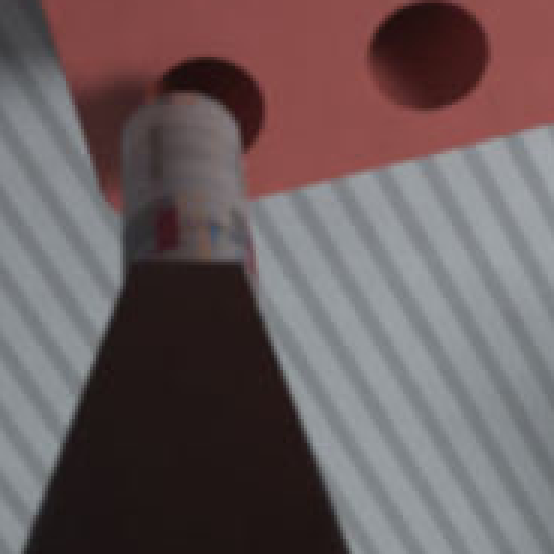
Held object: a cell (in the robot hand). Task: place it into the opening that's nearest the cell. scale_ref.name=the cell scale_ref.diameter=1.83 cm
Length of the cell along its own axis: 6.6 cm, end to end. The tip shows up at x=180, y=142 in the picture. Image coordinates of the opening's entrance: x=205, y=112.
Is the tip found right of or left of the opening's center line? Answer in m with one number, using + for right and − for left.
-0.004

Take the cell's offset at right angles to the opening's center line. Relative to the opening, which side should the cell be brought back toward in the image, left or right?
Right

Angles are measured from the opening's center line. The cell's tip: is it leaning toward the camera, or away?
toward

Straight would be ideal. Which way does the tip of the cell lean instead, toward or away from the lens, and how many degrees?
Toward the lens, 6°

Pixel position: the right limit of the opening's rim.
x=265, y=107

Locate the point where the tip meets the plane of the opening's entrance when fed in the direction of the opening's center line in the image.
x=179, y=119

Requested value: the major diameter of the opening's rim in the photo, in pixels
121 px

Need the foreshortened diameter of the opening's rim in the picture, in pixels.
109 px

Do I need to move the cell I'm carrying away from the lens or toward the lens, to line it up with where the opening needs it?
I need to move it toward the lens.

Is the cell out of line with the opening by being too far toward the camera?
No
